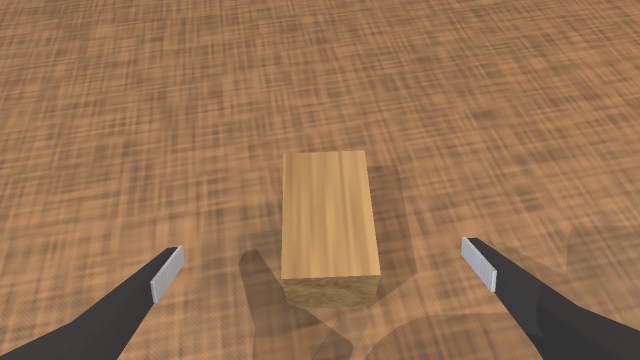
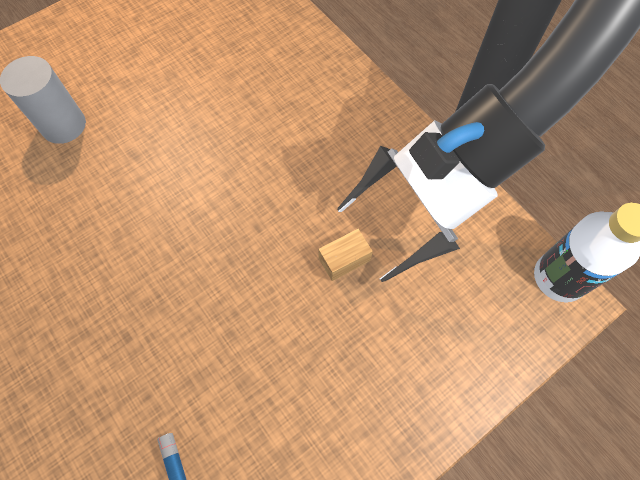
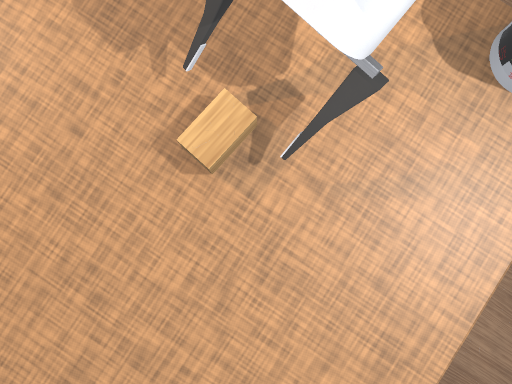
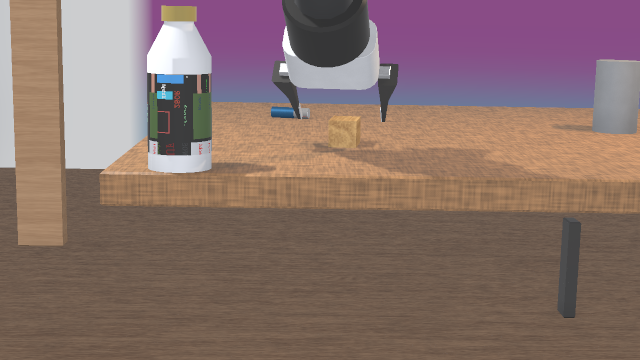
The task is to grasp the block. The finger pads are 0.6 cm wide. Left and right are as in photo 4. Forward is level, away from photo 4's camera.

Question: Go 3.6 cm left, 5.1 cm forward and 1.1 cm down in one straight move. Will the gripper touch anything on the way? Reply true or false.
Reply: true
